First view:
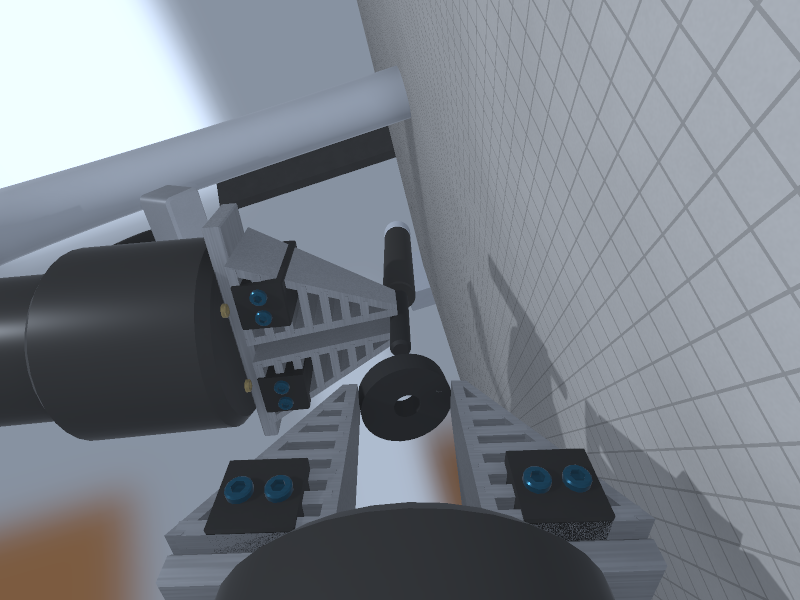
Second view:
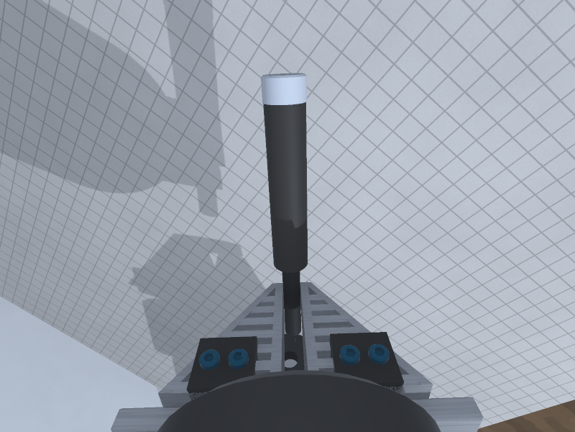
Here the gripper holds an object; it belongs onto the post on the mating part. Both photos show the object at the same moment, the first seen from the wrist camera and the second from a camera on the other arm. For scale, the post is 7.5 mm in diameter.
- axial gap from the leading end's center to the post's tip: 18.1 mm
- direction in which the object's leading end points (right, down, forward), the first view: [-0.21, -0.46, 0.86]
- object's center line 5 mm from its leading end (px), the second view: [290, 364]
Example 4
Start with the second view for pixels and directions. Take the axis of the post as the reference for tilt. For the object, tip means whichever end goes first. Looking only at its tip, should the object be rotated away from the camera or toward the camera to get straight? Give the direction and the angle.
Away from the camera, 11°
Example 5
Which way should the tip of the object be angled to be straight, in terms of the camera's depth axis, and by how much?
Away from the camera, 11°
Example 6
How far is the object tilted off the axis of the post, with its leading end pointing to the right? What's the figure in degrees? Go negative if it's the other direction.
-2
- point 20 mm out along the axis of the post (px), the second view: [294, 361]
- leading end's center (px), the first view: [401, 390]
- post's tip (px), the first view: [400, 350]
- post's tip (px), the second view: [293, 331]
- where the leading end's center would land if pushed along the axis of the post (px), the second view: [288, 331]
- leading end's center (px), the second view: [289, 359]
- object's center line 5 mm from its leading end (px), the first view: [405, 400]
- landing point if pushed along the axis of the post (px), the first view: [400, 355]
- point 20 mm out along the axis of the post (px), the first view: [401, 388]
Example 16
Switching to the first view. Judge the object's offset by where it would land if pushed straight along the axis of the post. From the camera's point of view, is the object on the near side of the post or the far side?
The far side.
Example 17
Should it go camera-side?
Yes.
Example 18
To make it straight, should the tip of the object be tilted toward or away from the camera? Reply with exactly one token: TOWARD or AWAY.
TOWARD
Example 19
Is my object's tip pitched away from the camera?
Yes.
